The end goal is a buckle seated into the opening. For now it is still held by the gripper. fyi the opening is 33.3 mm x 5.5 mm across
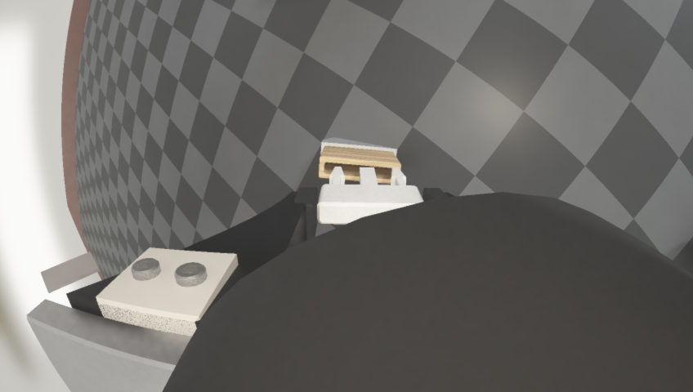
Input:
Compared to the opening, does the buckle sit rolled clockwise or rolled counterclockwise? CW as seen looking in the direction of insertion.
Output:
counterclockwise
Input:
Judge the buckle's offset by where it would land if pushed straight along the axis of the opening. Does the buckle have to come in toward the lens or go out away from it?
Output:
in
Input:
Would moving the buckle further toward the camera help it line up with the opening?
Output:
Yes
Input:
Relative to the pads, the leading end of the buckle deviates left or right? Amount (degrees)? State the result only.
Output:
right, 2°
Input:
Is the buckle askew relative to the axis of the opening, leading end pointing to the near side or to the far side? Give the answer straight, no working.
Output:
near side
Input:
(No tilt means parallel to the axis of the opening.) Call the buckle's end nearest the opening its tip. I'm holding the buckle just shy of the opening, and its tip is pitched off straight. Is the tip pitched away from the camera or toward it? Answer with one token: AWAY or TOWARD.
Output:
TOWARD
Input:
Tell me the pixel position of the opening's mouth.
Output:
[359, 170]
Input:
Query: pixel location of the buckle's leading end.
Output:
[366, 172]
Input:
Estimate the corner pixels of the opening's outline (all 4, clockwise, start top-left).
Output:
[324, 162], [396, 168], [394, 179], [323, 173]
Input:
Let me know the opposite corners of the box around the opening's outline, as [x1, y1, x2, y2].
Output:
[323, 162, 396, 179]
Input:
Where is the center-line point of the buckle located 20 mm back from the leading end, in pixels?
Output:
[368, 188]
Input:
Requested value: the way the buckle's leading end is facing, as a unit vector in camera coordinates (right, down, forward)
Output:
[0.04, -0.38, 0.92]
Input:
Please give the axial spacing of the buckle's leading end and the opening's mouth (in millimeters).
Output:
1.6 mm
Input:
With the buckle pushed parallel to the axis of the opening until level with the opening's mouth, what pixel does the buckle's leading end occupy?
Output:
[366, 171]
